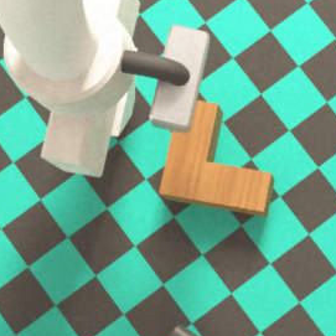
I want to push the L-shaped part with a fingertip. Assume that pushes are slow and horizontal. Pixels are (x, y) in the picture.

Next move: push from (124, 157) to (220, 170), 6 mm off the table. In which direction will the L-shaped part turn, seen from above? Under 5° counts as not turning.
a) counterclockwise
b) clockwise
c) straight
c
